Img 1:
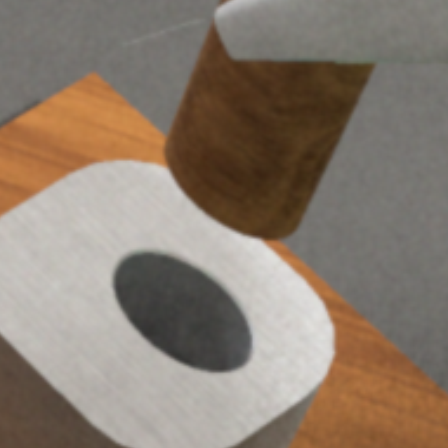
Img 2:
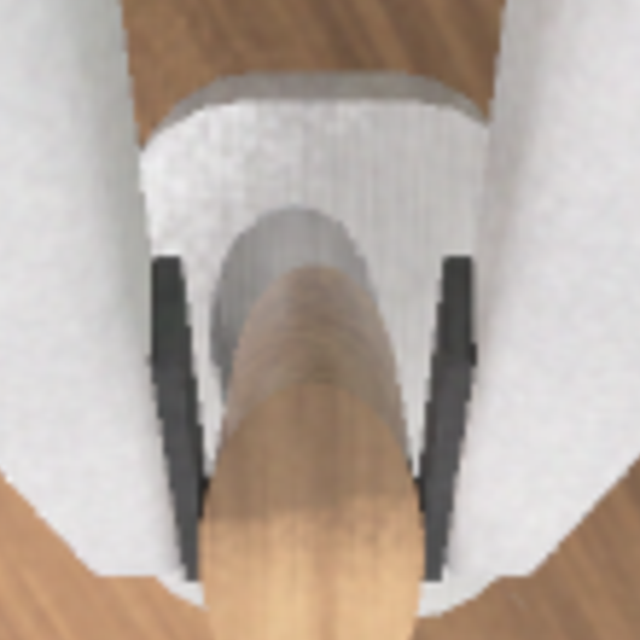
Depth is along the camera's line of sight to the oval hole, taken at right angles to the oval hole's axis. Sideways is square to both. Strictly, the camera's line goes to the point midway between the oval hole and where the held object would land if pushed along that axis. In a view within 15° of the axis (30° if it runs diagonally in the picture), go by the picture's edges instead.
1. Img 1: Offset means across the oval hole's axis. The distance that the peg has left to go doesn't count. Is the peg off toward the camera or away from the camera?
toward the camera
